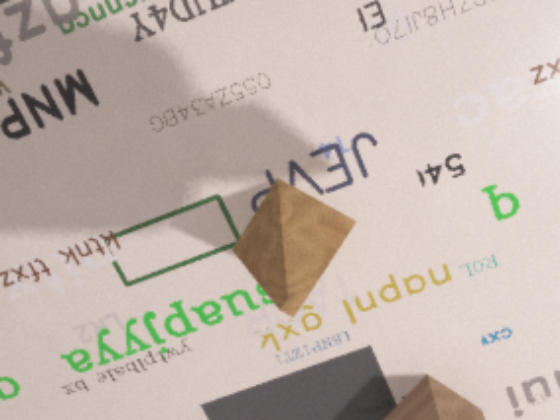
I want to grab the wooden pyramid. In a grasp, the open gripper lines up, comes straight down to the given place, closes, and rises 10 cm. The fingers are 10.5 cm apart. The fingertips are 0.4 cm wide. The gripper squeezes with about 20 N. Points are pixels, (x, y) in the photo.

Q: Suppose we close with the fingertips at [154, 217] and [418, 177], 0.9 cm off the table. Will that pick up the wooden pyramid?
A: No.
